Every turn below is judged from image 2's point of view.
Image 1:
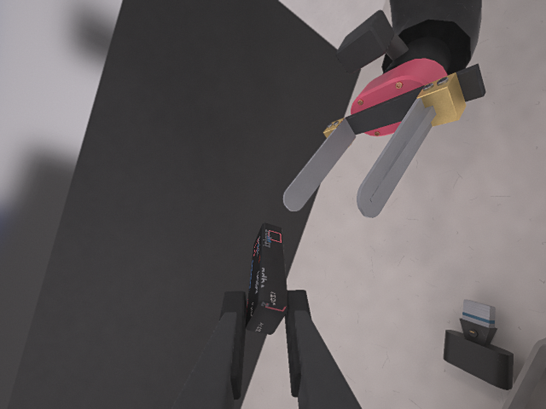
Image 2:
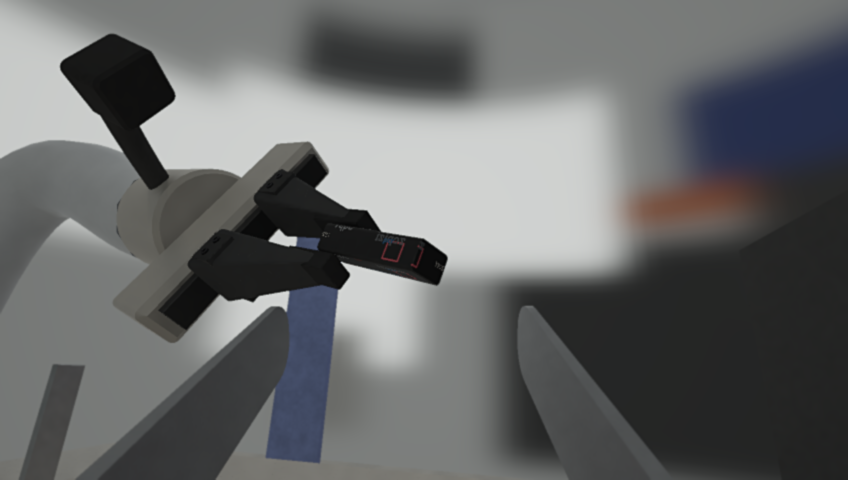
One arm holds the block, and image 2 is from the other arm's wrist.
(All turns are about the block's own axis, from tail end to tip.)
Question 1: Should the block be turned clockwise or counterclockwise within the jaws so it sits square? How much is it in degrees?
20 degrees clockwise

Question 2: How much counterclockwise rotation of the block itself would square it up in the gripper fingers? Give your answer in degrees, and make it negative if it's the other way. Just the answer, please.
-20
